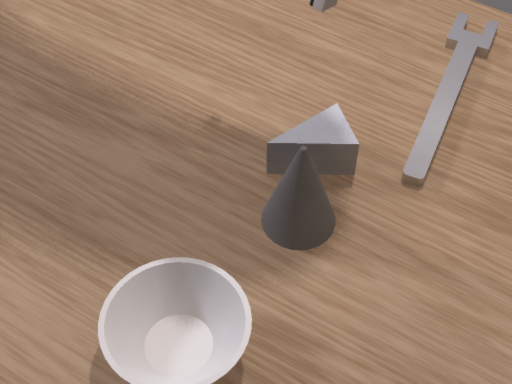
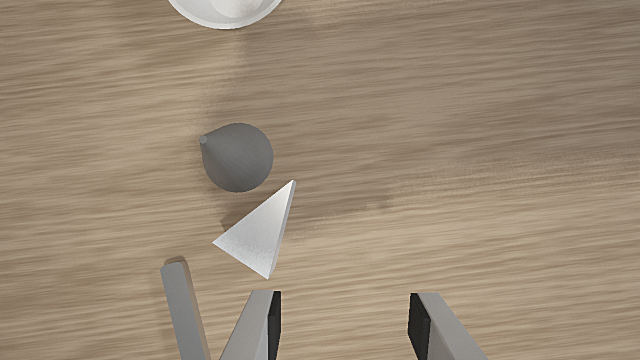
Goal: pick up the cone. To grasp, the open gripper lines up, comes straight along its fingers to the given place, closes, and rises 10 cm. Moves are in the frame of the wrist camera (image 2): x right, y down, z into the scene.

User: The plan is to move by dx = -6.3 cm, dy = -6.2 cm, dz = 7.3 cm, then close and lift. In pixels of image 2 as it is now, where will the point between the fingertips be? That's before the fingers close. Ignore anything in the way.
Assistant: (225, 153)

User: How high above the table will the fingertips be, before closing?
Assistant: 4.9 cm

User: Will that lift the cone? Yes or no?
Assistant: Yes
